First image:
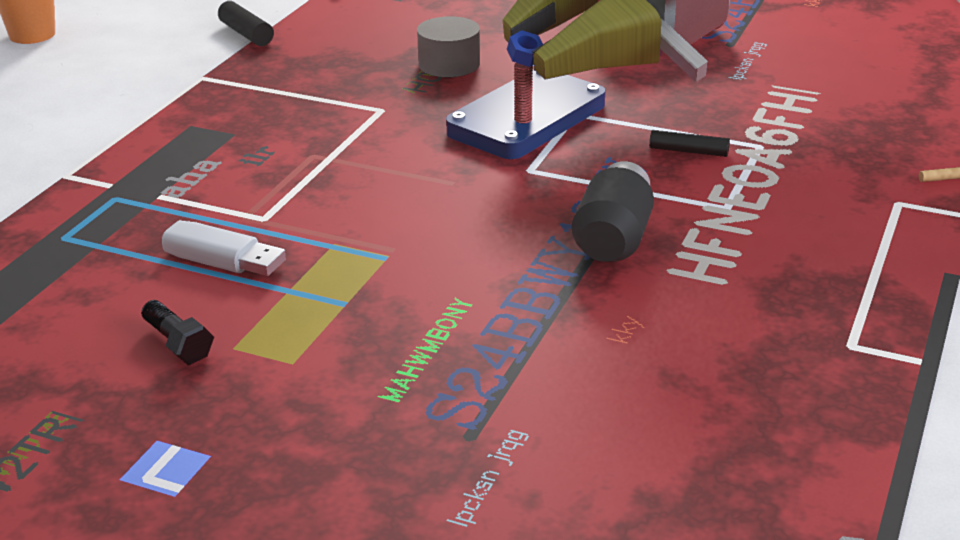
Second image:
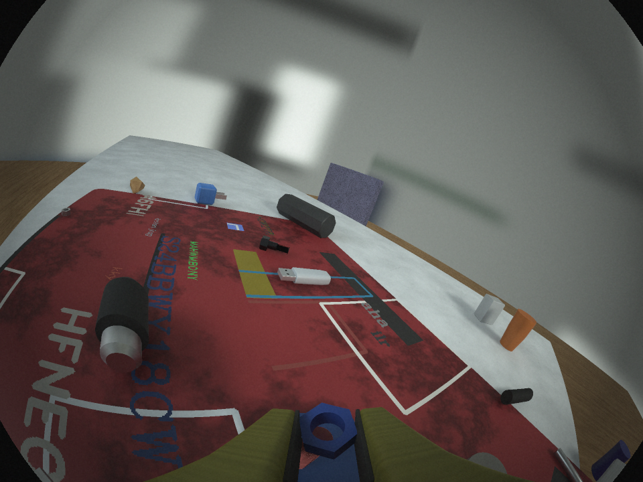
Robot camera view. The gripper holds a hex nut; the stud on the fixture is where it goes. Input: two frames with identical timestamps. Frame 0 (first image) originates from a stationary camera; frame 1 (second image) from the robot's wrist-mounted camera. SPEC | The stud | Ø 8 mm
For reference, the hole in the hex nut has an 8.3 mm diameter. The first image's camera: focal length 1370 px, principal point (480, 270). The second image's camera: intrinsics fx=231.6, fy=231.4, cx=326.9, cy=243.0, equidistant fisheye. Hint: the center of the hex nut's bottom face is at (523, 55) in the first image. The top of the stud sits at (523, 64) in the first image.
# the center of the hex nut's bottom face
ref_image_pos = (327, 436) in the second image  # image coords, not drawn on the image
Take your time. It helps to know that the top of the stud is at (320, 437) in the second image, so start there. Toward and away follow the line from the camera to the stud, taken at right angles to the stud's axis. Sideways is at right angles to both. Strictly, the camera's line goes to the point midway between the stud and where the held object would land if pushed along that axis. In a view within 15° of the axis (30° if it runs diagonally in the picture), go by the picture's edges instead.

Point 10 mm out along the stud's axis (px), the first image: (523, 41)
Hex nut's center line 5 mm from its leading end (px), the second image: (327, 428)
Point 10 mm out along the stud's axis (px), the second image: (333, 423)
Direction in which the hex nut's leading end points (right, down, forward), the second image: [0.01, 0.94, 0.33]
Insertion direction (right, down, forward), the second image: [-0.34, 0.89, 0.30]
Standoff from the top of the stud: 4 mm
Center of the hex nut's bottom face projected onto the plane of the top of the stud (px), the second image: (323, 440)
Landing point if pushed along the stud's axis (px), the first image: (523, 63)

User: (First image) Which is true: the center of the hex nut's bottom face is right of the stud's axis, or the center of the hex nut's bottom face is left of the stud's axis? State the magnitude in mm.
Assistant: 0 mm

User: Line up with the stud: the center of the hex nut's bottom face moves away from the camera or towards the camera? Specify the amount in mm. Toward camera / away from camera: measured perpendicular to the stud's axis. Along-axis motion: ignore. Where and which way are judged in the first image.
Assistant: Towards, 1 mm

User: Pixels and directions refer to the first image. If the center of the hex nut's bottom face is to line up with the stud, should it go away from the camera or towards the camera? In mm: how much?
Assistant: Towards, 1 mm

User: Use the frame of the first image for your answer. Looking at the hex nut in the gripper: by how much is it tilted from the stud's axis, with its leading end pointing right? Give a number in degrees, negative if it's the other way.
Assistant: -13.3

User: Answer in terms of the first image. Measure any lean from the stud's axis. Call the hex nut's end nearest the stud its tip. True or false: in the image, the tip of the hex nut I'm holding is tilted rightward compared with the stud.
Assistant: False

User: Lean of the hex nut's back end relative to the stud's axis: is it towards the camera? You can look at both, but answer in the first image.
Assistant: Yes

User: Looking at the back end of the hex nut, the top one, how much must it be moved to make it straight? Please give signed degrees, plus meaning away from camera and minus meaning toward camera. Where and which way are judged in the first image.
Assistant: +15.5°

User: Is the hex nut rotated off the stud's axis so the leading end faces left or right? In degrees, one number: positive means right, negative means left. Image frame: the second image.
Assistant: +15.6

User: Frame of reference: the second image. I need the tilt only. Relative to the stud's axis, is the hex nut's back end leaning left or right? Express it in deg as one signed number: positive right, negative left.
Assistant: -15.6
